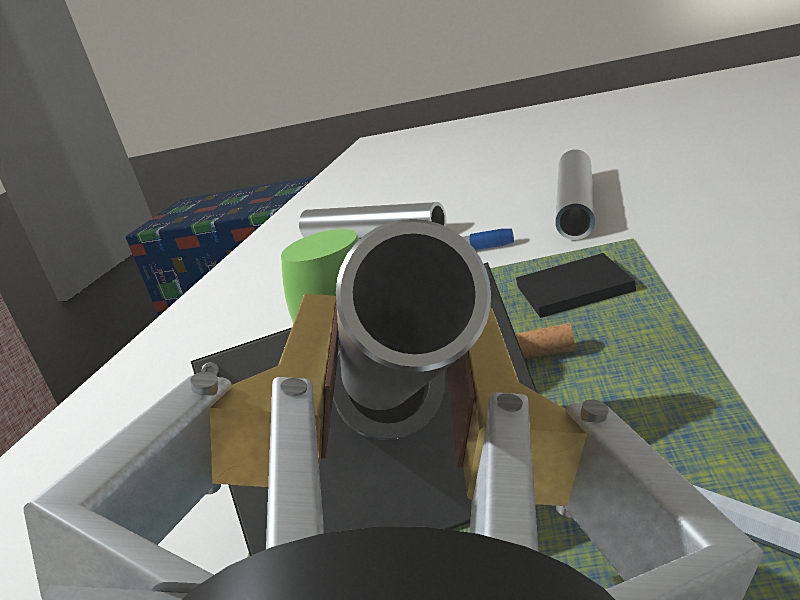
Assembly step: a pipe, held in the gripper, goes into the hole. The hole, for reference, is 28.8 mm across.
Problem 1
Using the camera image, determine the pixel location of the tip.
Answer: x=380, y=370

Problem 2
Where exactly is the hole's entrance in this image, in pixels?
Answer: x=388, y=380

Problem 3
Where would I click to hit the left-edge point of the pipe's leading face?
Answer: x=341, y=370

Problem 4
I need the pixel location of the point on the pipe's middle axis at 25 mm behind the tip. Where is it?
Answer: x=383, y=362

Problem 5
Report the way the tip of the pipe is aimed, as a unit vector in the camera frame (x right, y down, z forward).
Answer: [-0.07, 0.19, 0.98]

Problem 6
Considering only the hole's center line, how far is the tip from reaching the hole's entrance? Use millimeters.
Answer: Unclear when looking along the axis: about 7 to 34 mm. A side view would settle it.

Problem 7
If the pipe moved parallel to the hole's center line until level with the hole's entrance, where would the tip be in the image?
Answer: x=378, y=375

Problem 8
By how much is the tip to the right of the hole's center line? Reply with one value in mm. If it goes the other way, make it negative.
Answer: -3.5

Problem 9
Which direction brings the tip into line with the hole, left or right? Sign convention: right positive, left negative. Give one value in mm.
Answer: 3.5

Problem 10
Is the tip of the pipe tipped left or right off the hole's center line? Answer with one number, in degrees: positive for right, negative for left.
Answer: 0

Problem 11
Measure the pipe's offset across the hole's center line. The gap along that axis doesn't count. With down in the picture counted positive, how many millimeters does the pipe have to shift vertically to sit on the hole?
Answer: 1.8 mm

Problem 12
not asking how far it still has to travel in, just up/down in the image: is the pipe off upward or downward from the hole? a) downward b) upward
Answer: b

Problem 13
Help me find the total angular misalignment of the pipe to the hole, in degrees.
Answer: 0
